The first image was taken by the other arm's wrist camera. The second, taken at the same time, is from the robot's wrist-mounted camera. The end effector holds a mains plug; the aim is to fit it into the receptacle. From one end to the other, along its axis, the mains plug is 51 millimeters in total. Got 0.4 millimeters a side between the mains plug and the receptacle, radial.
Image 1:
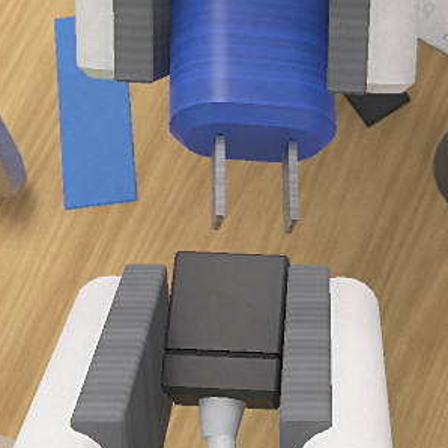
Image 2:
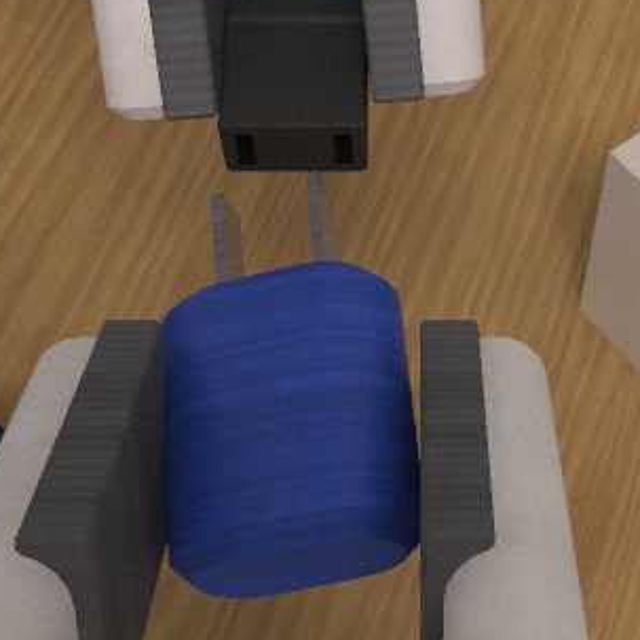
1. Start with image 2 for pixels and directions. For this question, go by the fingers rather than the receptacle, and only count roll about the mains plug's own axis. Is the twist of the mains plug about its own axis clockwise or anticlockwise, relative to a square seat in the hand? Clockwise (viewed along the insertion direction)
Anticlockwise
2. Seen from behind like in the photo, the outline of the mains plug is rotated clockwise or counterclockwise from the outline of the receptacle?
counterclockwise
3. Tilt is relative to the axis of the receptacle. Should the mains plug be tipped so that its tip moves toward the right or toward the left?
Its tip should move toward the right.
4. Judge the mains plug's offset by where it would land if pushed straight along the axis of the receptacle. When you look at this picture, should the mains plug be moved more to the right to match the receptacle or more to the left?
right
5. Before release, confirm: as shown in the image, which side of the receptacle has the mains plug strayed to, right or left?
Left
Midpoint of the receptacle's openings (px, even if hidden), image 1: (235, 263)
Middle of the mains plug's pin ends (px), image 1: (254, 226)
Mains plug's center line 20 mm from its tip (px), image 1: (253, 121)
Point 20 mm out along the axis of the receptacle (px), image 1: (246, 156)
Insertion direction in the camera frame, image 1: [-0.04, 0.94, -0.33]
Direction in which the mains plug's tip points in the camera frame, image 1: [0.05, 0.94, -0.33]
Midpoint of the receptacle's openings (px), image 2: (294, 149)
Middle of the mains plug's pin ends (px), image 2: (272, 193)
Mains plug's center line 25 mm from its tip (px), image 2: (285, 366)
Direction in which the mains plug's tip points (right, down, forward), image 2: [-0.14, -0.88, 0.46]
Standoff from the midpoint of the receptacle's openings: 7 mm
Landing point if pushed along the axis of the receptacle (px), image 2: (274, 149)
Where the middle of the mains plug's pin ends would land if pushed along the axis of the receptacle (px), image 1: (251, 263)
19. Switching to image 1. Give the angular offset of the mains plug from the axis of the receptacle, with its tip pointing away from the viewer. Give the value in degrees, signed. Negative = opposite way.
-1
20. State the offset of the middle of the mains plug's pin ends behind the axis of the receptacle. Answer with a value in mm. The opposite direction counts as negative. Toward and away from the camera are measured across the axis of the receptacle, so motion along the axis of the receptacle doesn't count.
-1
